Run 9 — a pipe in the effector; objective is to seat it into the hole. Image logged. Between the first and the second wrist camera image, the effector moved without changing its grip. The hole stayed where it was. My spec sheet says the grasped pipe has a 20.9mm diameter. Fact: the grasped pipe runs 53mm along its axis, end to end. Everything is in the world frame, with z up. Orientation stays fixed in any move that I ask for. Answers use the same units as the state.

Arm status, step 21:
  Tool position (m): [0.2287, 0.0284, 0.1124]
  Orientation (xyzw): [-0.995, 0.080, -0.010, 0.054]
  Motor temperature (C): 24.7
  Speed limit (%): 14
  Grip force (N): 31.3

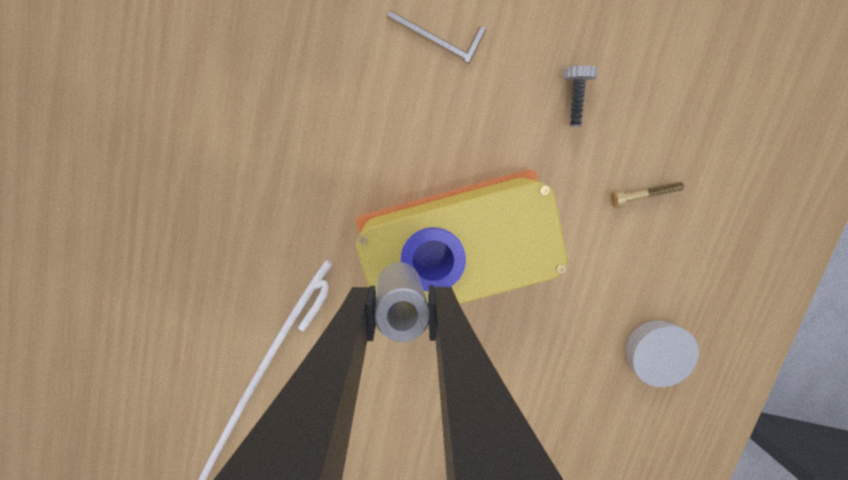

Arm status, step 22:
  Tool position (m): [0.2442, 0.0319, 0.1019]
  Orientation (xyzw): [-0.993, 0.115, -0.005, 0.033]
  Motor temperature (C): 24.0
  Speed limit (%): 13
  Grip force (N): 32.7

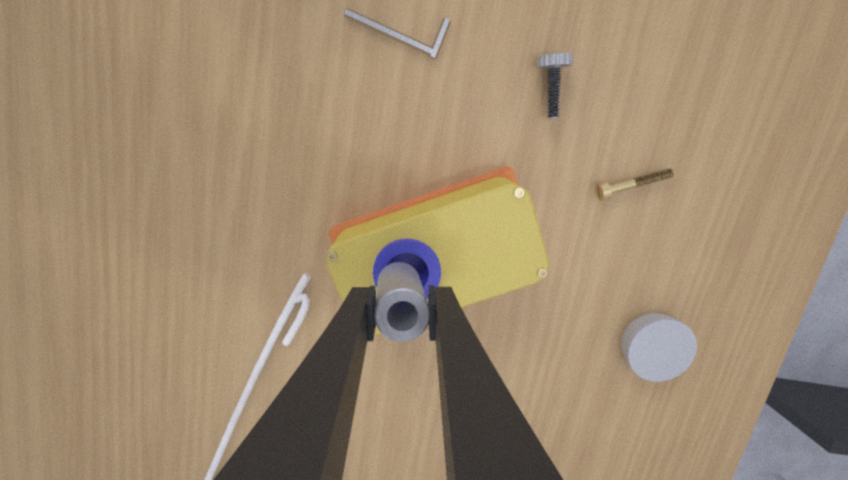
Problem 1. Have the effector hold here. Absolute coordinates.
[0.2442, 0.0319, 0.1019]

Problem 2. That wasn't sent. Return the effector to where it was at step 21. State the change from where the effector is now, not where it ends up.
[-0.0155, -0.0035, 0.0105]
